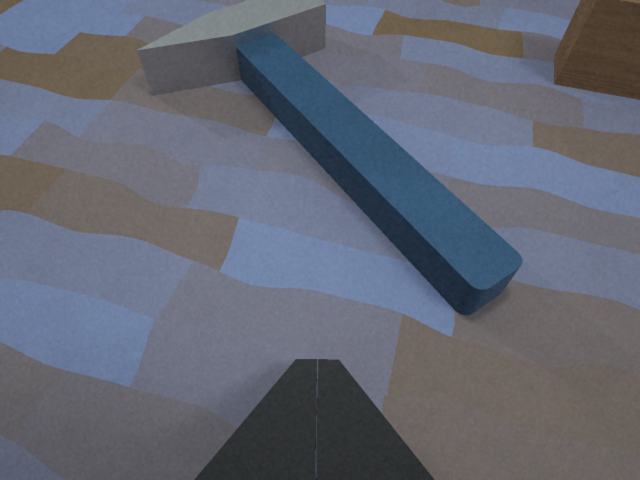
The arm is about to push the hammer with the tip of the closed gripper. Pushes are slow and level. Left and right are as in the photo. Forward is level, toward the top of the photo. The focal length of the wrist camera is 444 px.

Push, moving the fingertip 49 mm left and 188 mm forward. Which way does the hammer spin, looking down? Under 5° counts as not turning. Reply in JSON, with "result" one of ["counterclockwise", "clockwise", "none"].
{"result": "clockwise"}

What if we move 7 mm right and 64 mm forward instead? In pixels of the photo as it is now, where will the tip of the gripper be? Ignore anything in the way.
(335, 199)

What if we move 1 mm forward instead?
(316, 362)

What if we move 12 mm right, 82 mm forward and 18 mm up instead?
(351, 130)

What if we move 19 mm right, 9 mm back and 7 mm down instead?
(383, 404)
